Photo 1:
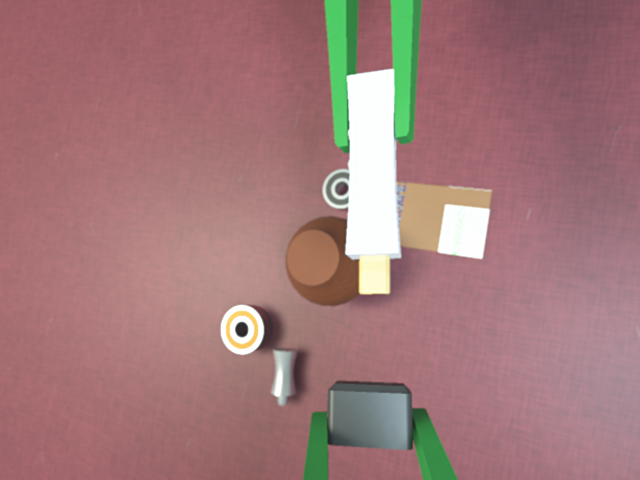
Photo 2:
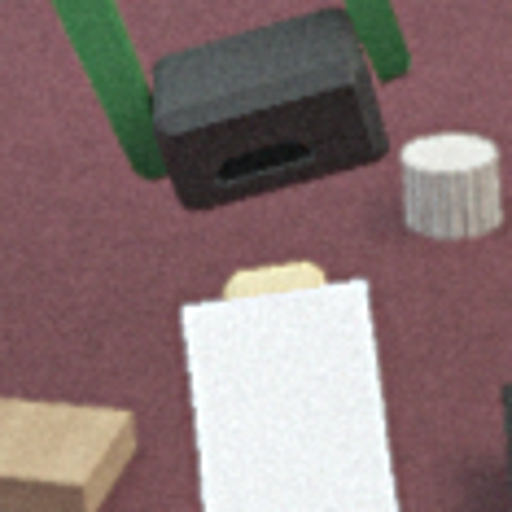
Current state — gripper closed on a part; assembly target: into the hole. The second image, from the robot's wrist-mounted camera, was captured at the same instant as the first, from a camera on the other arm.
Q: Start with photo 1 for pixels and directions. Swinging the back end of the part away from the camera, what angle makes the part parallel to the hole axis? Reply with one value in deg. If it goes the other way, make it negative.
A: +1

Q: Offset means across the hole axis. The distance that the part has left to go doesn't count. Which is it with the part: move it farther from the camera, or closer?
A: Move it farther from the camera, 3 mm.

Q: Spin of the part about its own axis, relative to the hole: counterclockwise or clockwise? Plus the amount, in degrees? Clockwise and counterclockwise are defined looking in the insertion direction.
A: clockwise, 8°

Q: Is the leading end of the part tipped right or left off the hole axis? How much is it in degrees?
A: 0°
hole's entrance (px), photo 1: (375, 382)
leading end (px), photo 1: (374, 293)
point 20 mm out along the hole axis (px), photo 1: (374, 321)
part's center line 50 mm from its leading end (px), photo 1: (373, 154)
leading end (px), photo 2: (272, 274)
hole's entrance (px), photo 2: (262, 161)
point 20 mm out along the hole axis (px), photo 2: (274, 251)
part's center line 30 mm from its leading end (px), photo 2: (295, 456)
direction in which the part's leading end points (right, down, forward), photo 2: [0.02, -0.29, 0.96]
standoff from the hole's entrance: 29 mm
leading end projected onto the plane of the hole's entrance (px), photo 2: (255, 139)
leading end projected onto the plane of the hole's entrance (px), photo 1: (374, 383)
